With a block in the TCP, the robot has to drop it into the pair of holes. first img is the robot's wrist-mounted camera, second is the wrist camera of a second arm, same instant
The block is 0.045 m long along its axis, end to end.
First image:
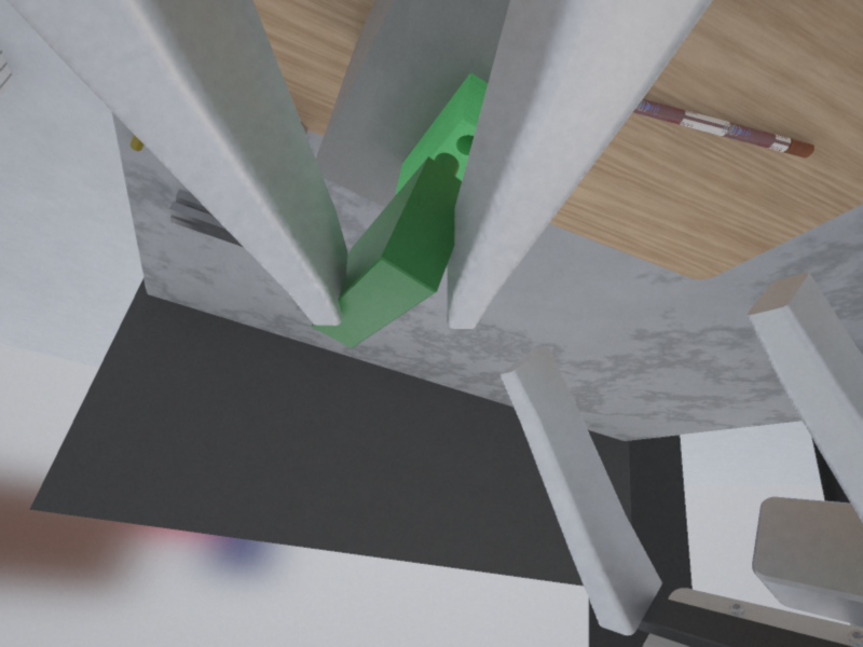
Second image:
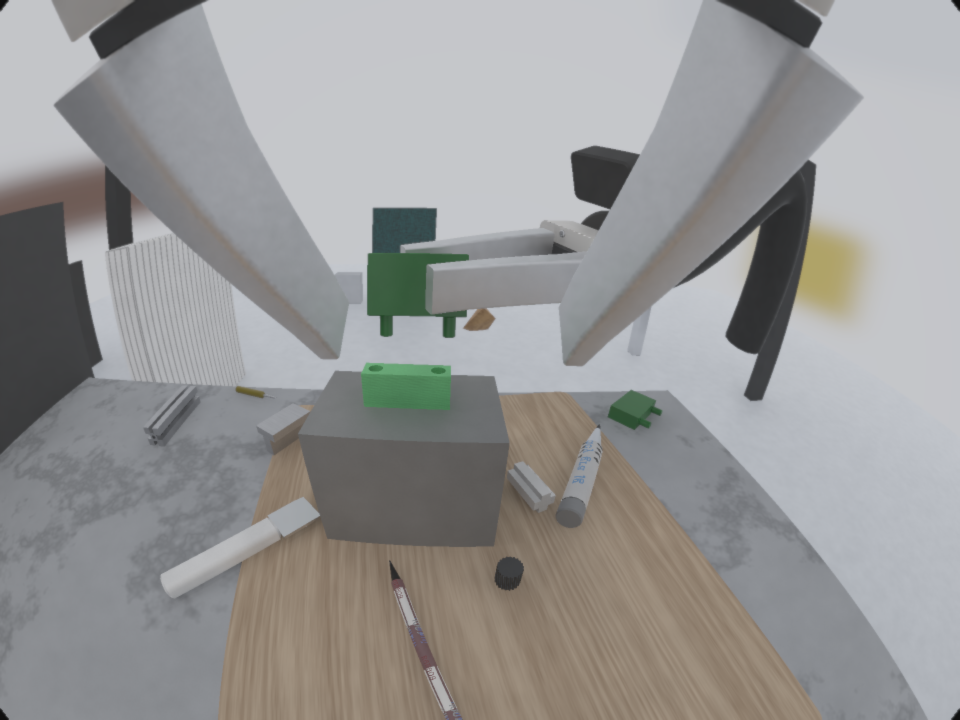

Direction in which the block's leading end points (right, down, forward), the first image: [0.31, -0.83, 0.47]

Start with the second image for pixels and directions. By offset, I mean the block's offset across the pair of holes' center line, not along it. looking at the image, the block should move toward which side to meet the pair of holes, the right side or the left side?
the left side

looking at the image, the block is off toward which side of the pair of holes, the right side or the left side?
the right side
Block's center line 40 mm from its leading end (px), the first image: (369, 298)
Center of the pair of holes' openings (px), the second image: (406, 369)

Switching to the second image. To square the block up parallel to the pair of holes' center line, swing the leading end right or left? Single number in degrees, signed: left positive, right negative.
-0.2
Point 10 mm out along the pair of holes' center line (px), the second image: (406, 352)

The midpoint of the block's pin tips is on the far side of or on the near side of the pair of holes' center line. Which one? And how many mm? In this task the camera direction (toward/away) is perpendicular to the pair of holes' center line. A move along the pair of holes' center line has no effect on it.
Far side, 8.0 mm

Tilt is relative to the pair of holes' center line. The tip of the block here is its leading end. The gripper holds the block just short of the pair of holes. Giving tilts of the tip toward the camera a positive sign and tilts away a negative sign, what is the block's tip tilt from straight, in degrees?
+10.2°
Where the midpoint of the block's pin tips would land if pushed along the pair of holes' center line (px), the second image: (417, 363)
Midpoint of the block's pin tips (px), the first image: (418, 194)
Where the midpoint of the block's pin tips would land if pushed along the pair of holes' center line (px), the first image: (426, 155)
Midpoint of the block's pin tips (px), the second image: (417, 336)

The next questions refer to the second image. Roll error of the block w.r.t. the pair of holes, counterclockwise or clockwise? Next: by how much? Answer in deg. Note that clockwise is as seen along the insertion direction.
Clockwise, 0.6 degrees
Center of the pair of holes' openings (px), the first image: (440, 176)
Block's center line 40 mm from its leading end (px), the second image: (418, 262)

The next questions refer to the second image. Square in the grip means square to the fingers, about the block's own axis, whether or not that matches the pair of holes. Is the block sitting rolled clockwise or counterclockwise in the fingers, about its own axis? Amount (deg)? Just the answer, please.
Clockwise, 29.4 degrees
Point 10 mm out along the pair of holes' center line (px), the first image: (436, 200)
